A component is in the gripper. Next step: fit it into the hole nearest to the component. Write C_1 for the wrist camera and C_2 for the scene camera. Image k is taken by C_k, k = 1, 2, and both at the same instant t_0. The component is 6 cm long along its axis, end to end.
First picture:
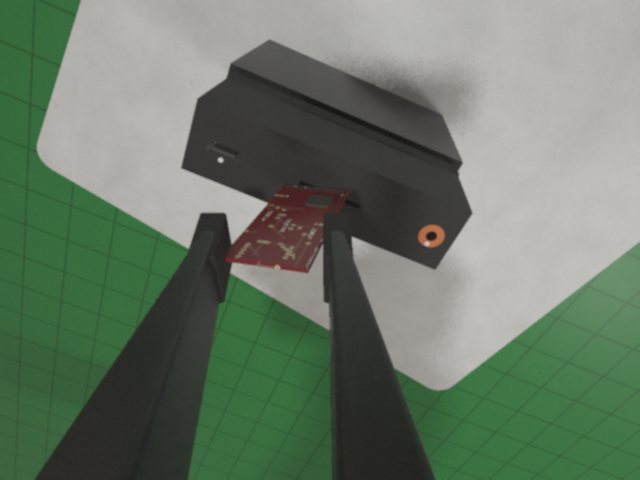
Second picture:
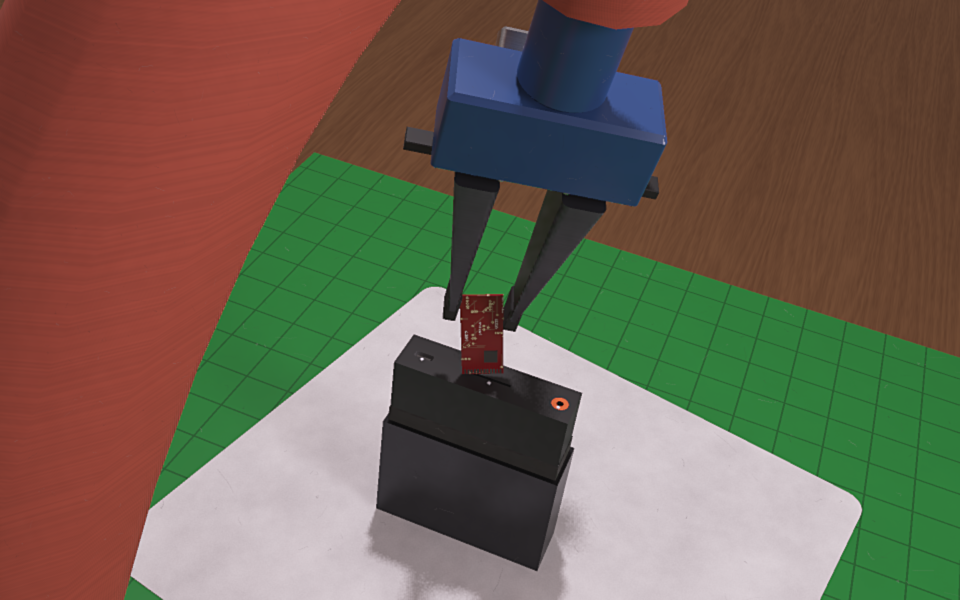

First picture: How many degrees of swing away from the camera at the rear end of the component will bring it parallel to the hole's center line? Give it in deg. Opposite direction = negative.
1
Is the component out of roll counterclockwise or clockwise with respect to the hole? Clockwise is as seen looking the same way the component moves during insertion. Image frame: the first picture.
Counterclockwise
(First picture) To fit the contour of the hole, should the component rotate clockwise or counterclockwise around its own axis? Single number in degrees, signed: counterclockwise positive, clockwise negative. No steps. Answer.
-21
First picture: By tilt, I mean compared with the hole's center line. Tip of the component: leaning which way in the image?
Right
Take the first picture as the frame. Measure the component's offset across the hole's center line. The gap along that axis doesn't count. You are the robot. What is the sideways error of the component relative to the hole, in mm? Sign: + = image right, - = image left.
-6 mm
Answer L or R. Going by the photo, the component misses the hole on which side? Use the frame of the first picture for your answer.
L
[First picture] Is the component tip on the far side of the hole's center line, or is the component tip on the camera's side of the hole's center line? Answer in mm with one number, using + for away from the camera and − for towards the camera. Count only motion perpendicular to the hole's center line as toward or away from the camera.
-2
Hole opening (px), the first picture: (329,194)
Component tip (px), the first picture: (316,188)
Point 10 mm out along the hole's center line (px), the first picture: (327,205)
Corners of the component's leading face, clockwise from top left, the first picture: (284,183), (348,190), (347,194), (285,187)
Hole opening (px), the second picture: (491,379)
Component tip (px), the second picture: (482,373)
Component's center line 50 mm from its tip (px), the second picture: (481,309)
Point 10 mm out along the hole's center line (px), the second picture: (493,367)
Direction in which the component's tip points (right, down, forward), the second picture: [0.02, 0.81, 0.59]
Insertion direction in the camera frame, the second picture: [-0.11, 0.78, 0.62]
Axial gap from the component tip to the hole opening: 2 mm
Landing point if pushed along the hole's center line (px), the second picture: (482,375)
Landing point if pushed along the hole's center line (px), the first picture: (316,187)
